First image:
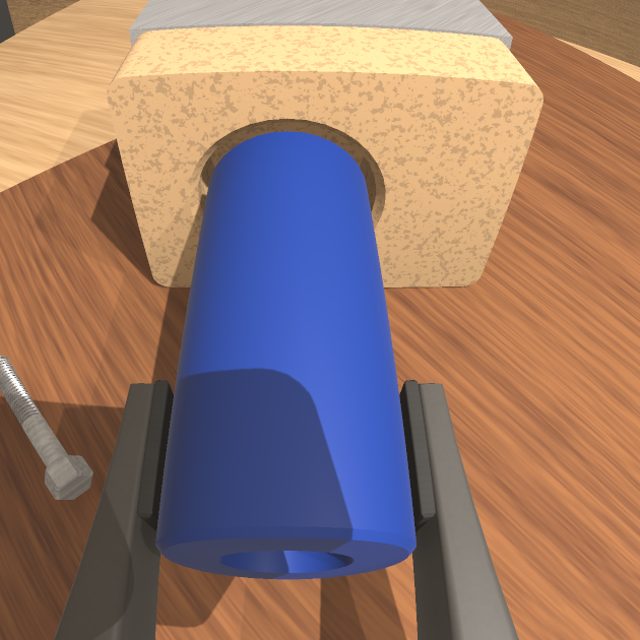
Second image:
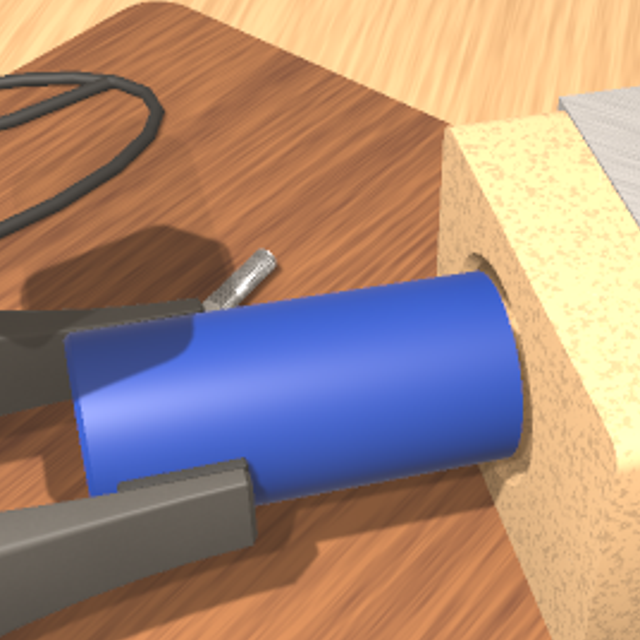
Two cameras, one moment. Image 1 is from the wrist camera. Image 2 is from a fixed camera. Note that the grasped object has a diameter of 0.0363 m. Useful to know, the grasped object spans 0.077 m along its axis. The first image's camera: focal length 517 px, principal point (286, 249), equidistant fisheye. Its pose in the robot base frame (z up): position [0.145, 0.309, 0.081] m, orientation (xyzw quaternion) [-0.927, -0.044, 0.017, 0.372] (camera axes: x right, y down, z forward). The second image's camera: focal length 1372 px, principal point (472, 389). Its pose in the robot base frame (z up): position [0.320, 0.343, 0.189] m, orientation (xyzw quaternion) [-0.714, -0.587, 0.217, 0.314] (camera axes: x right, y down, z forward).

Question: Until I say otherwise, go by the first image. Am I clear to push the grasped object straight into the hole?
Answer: Yes. It's lined up and straight, so push it straight in.
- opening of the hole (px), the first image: (287, 203)
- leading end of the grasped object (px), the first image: (287, 198)
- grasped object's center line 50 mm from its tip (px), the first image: (286, 397)
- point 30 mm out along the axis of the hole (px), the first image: (287, 307)
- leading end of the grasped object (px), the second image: (490, 364)
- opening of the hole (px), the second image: (492, 370)
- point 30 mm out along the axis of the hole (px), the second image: (341, 398)
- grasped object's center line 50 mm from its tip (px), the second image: (233, 408)
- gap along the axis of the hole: 0.4 mm
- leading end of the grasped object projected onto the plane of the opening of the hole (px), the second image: (493, 364)
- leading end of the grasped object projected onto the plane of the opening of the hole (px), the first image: (287, 197)
